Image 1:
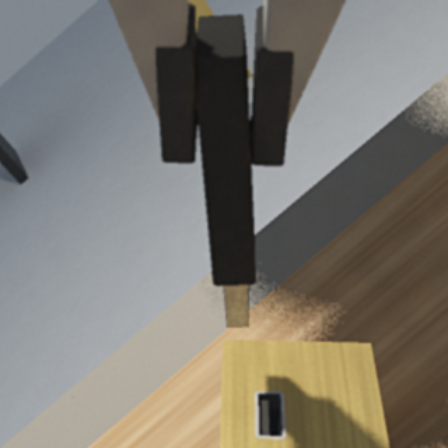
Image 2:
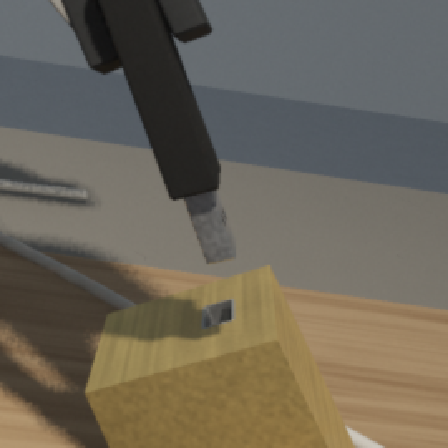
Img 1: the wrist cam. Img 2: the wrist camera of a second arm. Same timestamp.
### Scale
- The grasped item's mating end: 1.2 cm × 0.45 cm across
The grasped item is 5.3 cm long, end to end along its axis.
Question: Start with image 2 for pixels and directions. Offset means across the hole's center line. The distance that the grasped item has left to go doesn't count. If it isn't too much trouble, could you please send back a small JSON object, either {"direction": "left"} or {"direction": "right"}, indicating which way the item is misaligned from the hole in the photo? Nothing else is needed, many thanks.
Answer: {"direction": "right"}

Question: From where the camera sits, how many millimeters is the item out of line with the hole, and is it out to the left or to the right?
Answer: 5 mm, to the right

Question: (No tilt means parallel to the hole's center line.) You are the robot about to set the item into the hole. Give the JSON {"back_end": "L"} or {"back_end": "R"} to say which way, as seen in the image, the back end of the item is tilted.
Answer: {"back_end": "R"}

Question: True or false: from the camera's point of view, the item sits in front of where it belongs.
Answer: True

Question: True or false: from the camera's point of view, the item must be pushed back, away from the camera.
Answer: True
